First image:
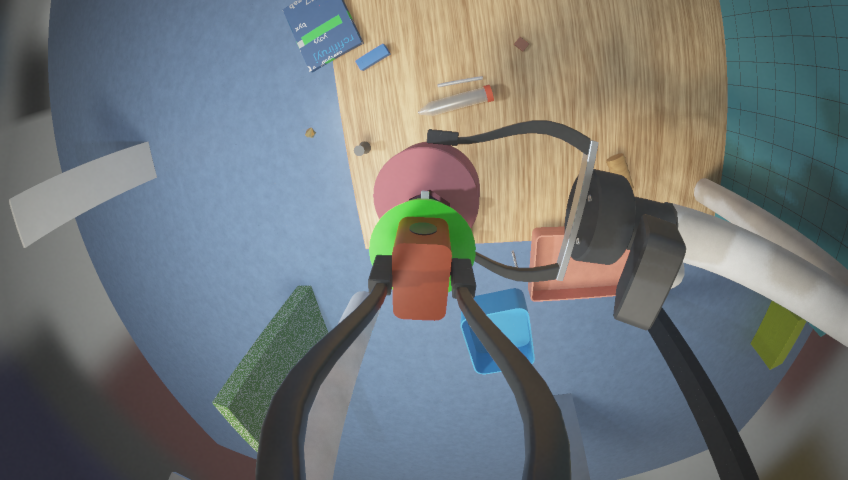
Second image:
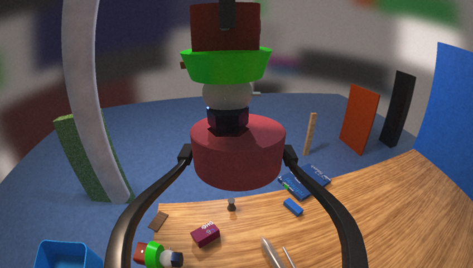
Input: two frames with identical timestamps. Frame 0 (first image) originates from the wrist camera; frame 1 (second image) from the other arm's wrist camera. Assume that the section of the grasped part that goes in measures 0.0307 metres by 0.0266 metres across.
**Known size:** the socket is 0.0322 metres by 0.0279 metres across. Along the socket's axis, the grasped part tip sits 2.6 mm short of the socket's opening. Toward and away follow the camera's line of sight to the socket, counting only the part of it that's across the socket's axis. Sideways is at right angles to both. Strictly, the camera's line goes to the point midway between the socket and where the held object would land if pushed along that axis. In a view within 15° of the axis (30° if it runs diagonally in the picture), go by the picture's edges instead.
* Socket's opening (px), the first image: (428, 212)
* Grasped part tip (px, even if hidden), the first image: (424, 213)
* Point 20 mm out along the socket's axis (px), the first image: (423, 223)
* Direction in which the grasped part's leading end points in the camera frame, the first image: [0.02, -0.44, 0.90]
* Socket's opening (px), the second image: (228, 128)
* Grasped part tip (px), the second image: (228, 124)
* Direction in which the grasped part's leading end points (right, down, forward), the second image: [0.00, 0.83, 0.55]
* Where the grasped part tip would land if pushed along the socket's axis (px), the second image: (228, 127)
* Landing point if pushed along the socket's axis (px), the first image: (425, 211)
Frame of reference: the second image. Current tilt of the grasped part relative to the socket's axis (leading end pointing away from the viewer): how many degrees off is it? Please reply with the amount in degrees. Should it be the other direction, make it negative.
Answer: +10
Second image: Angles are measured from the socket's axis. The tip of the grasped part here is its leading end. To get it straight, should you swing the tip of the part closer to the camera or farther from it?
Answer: closer
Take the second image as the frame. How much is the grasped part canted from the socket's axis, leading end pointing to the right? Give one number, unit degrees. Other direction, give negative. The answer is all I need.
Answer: +1
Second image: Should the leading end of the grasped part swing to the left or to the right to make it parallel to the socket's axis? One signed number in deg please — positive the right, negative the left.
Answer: -1
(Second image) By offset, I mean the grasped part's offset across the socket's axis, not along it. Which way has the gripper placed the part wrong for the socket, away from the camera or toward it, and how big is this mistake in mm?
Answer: Away from the camera, 3 mm.
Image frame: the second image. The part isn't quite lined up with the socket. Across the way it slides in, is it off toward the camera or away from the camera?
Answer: away
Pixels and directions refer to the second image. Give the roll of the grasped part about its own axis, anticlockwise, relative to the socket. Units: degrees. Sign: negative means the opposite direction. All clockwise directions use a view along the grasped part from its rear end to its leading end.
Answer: 0
